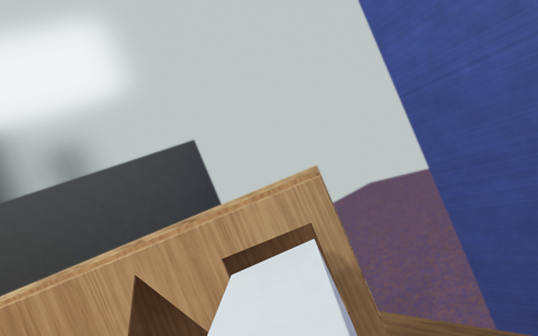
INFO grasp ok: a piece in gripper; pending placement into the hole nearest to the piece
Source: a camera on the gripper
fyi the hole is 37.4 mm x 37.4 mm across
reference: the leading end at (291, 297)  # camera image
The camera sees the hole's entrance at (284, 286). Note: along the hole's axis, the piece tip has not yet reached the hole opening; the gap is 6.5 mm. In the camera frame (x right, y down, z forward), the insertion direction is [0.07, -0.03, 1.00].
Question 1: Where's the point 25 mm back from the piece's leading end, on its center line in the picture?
(293, 329)
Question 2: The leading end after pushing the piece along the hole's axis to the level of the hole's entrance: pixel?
(291, 290)
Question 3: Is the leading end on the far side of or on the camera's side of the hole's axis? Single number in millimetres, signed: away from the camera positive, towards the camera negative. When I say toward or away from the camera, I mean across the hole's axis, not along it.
+1.7
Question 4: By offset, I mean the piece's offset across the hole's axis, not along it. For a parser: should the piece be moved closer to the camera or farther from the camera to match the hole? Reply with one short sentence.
It should be moved closer to the camera.
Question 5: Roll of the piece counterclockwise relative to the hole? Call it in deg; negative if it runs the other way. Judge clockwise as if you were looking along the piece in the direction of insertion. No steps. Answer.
+2
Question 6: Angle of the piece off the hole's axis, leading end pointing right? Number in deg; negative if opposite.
-2
